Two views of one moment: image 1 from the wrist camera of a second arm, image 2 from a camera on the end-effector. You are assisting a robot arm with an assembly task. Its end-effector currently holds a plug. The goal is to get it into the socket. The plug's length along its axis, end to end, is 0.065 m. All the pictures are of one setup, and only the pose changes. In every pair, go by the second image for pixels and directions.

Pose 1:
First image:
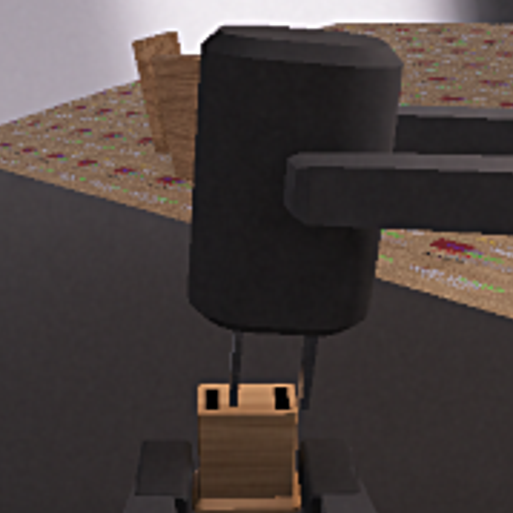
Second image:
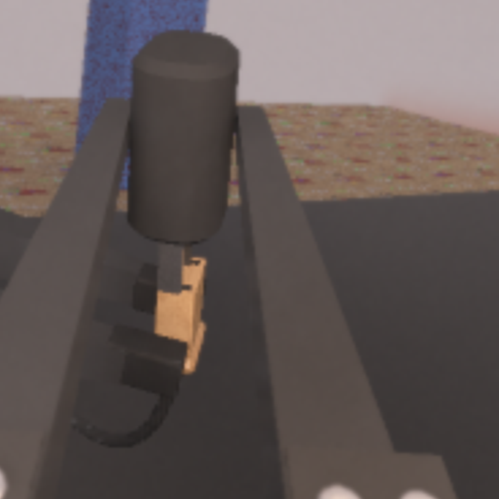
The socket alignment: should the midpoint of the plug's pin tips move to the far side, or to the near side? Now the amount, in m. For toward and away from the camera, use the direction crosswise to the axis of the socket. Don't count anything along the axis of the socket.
Far side, 0.0035 m

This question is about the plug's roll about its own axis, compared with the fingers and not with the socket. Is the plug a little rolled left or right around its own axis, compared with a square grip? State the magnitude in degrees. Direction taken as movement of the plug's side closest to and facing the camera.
Left, 10 deg

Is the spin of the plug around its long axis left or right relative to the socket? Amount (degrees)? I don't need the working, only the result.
Left, 1 deg

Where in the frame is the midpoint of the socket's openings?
(182, 273)

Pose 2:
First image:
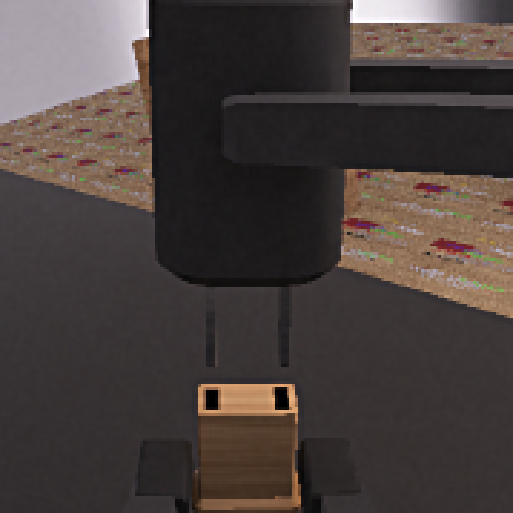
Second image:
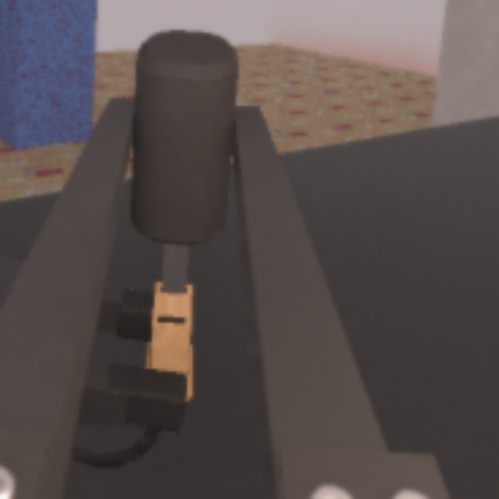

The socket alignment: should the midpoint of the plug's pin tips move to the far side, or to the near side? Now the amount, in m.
0.0000 m

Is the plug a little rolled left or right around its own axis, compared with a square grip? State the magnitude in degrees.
0 deg

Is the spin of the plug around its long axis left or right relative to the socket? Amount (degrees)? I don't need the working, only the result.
0 deg

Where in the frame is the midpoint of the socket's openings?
(173, 304)

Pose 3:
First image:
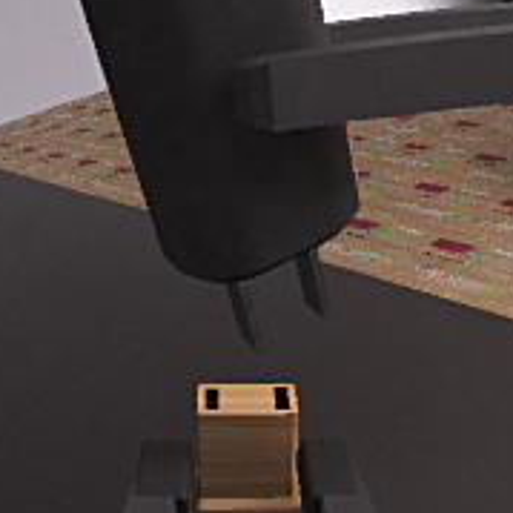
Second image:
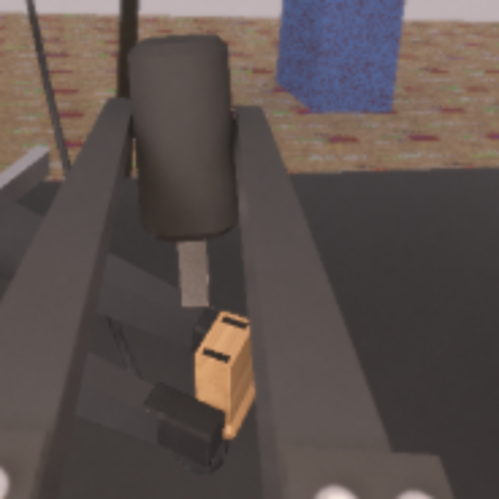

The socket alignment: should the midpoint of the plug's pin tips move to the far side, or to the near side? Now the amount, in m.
Far side, 0.0035 m

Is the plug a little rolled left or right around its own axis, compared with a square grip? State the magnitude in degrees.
Left, 2 deg

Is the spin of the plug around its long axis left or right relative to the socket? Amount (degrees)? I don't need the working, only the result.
Right, 25 deg

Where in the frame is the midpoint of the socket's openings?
(225, 338)

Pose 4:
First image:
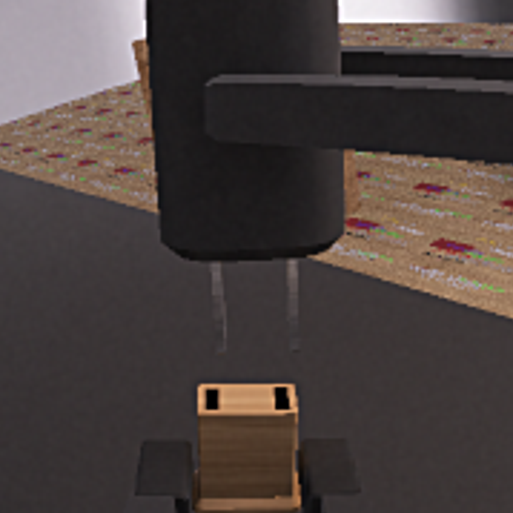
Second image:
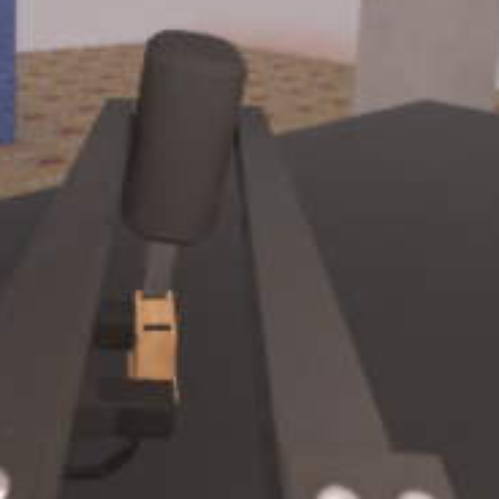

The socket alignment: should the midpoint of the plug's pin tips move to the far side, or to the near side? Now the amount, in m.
Far side, 0.0019 m

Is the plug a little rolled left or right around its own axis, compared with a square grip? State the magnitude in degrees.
Right, 5 deg

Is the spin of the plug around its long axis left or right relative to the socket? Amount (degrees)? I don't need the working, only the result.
Left, 2 deg

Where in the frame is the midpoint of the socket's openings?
(155, 311)

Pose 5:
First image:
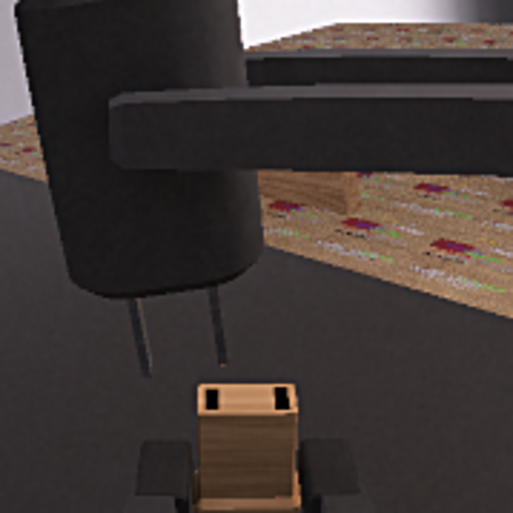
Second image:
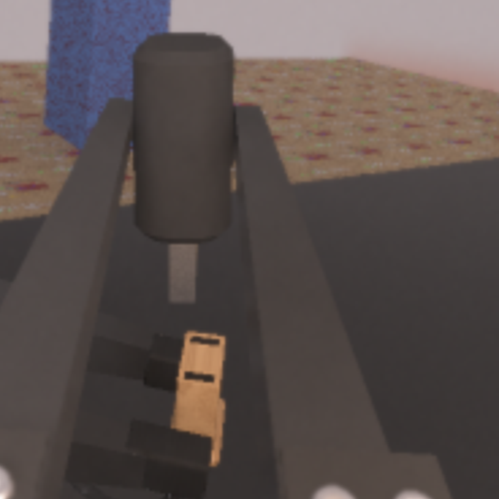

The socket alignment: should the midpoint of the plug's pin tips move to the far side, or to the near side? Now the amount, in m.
Near side, 0.0112 m

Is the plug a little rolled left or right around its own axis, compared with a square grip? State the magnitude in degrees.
Left, 2 deg

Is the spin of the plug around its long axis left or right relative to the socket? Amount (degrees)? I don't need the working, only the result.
Right, 5 deg

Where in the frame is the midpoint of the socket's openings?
(202, 358)

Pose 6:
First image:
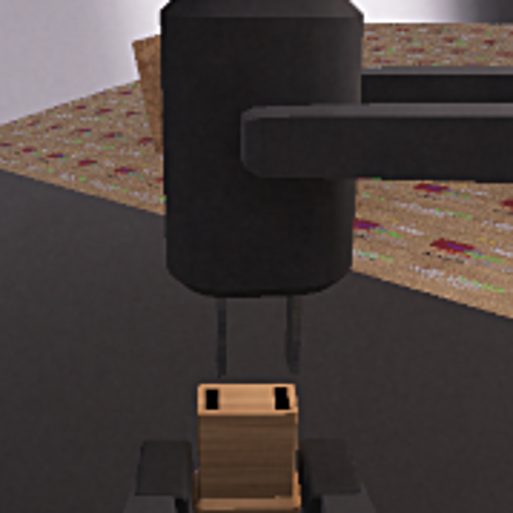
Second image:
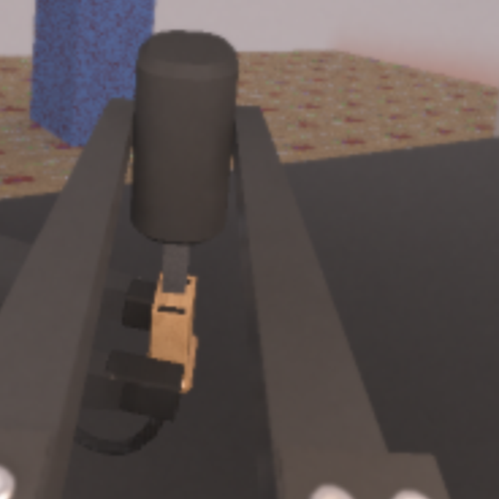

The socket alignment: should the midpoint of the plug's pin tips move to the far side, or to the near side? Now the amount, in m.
Far side, 0.0016 m

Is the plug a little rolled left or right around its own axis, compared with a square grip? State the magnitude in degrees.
0 deg

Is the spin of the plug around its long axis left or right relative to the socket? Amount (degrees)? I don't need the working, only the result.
Right, 5 deg

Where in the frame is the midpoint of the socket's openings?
(174, 294)
